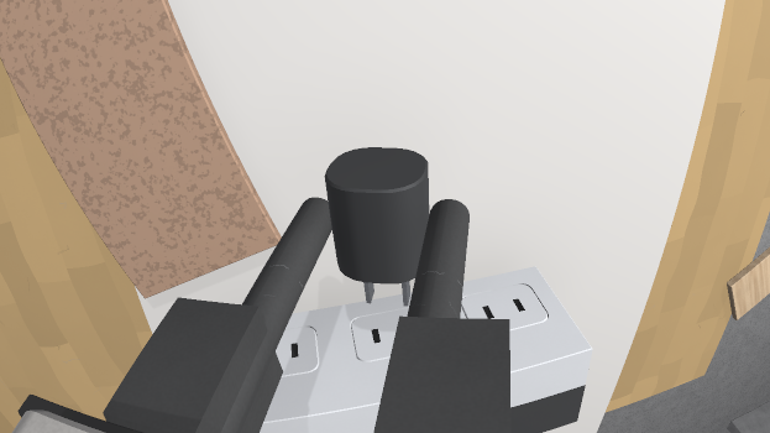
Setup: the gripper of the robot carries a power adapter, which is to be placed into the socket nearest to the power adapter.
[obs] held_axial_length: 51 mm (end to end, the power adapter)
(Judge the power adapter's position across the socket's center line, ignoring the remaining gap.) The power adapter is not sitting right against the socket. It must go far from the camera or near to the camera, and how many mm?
Far from the camera, by 4 mm.
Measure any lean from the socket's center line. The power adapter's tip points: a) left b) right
a
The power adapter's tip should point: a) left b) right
b
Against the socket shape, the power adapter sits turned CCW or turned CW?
CW
